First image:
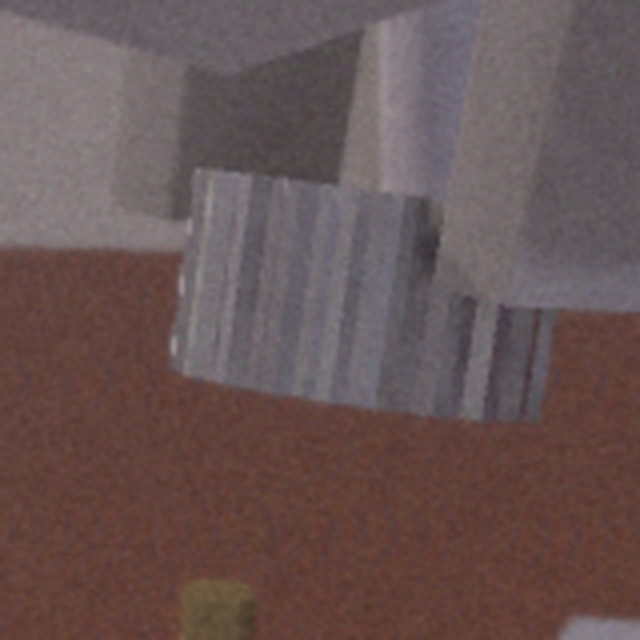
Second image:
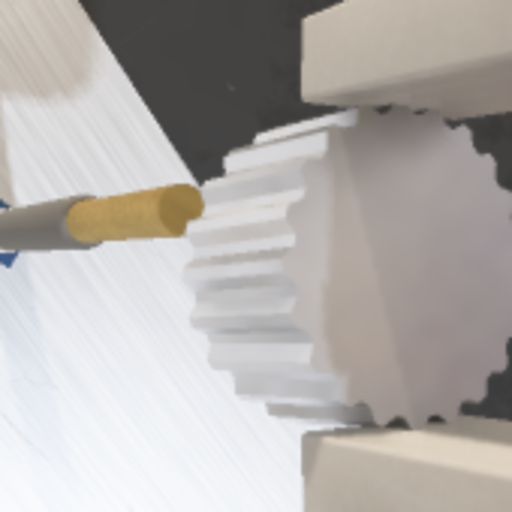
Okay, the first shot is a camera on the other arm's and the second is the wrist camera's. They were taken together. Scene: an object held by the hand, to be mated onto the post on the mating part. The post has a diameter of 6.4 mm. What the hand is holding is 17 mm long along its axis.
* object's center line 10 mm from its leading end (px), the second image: x=371, y=268
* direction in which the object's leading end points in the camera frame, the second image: [-0.69, 0.13, 0.71]
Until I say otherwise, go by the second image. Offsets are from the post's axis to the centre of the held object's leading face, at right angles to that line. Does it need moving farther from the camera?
No.
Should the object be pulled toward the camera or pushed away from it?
pulled
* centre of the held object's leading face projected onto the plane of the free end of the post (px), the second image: x=239, y=272
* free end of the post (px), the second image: x=183, y=210
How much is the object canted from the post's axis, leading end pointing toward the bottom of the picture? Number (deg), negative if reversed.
+3
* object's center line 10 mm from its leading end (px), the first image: x=371, y=273
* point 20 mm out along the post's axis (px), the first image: x=231, y=365
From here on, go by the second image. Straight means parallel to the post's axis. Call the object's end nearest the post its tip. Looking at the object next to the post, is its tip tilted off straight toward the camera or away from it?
Its tip is tilted off toward the camera.
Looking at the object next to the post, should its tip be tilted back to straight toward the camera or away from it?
Its tip should be tilted back away from the camera.
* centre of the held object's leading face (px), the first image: x=354, y=392
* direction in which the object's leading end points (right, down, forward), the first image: [-0.13, 0.98, 0.17]
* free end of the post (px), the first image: x=219, y=590
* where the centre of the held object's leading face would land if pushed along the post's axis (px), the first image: x=339, y=598
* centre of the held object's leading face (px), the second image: x=309, y=274
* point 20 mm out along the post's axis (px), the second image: x=253, y=201
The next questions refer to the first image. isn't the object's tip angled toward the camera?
yes
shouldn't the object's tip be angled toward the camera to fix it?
no
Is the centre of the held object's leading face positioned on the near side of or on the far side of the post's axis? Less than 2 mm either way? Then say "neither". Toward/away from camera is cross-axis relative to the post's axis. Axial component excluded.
neither
